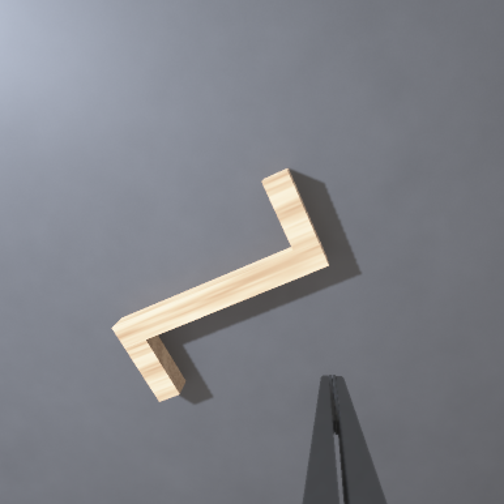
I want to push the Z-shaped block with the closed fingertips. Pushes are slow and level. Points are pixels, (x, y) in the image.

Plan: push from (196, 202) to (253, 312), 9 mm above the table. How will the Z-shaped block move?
It slides, and turns clockwise by about 20° (seen from above).

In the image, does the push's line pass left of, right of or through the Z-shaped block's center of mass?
Right of it

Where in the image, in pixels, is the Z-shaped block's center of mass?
(219, 293)

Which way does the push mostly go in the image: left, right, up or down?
down
